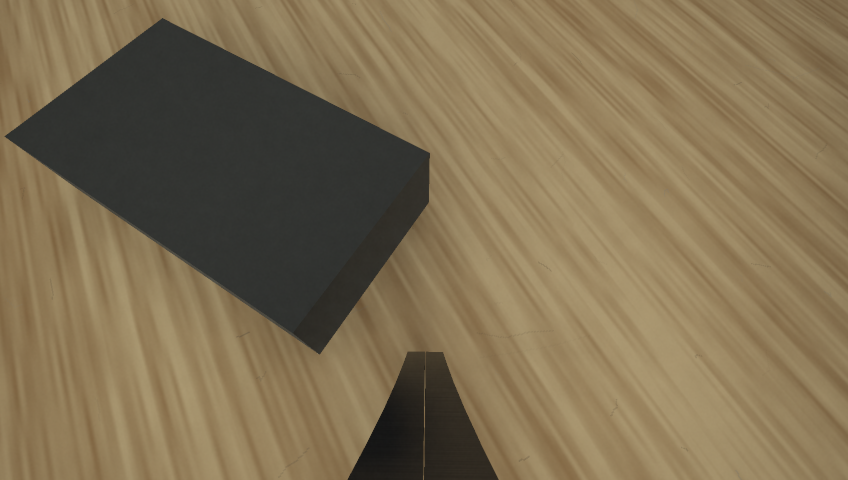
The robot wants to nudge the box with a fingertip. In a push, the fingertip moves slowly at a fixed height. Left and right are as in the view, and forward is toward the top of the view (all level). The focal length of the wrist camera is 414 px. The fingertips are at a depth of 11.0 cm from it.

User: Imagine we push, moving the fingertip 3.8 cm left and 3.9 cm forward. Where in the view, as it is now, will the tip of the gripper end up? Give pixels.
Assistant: (299, 239)

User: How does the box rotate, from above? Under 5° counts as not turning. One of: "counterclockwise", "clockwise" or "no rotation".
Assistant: no rotation
